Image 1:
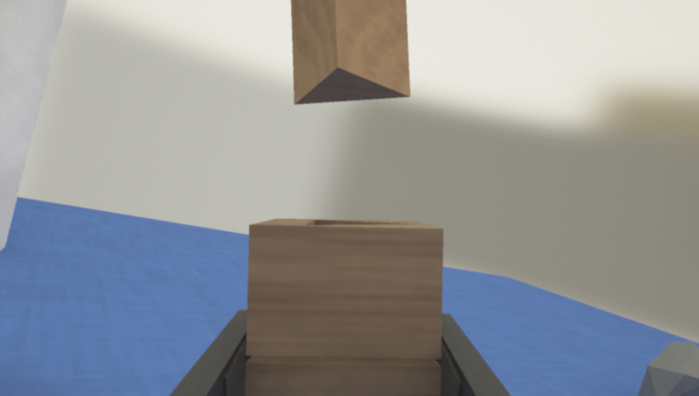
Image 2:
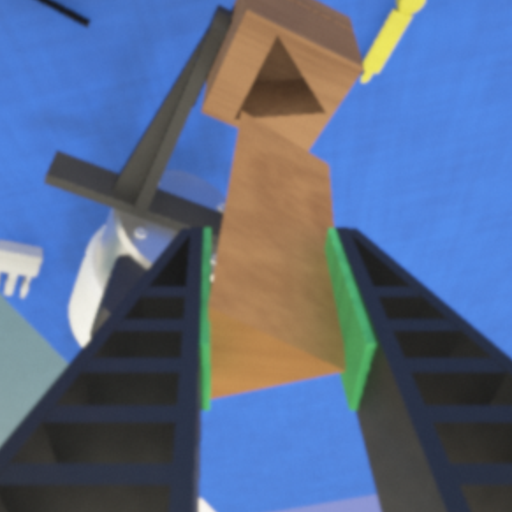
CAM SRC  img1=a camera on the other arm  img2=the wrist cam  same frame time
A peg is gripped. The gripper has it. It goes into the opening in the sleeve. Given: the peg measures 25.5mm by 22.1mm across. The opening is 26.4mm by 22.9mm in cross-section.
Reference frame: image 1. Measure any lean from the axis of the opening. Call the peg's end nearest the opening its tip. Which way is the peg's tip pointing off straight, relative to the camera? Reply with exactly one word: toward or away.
toward
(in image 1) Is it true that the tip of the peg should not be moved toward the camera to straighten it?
Yes
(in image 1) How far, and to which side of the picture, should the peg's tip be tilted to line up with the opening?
3° to the left
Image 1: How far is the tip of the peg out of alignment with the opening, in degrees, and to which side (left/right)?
3 degrees, right
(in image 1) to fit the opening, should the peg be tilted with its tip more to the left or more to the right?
left
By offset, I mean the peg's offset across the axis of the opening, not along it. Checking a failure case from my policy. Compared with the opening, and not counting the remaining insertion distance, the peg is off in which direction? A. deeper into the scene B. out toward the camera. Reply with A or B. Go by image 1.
B
